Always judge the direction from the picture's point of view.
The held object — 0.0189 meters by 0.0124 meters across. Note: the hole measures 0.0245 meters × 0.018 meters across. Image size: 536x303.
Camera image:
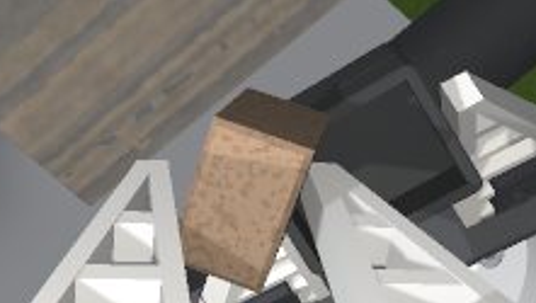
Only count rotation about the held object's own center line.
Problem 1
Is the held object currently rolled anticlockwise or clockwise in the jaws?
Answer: Clockwise

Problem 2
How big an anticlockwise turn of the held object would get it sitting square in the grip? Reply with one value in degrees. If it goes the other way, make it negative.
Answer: +16
